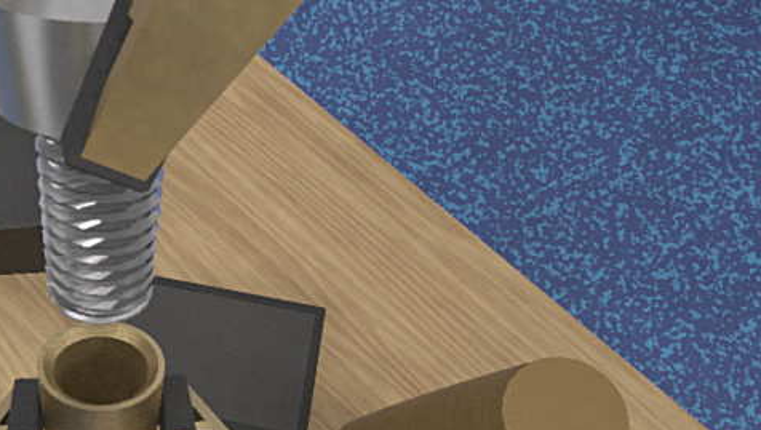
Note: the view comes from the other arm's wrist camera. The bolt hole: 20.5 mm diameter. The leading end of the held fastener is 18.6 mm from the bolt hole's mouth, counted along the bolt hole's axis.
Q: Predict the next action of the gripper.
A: It's lined up and straight, so slide it straight in.
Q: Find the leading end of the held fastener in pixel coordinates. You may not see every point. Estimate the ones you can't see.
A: (100, 292)
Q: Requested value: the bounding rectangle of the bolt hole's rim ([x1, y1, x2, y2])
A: [52, 329, 149, 398]
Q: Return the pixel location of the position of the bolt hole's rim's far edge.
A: (100, 329)
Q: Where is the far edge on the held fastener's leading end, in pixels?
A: (100, 262)
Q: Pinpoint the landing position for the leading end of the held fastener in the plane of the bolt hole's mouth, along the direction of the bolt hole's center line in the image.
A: (100, 362)
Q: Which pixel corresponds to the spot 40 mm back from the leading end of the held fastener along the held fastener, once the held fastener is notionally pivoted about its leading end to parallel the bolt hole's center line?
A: (100, 57)
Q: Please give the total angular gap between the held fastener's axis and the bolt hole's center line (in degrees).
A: 1°
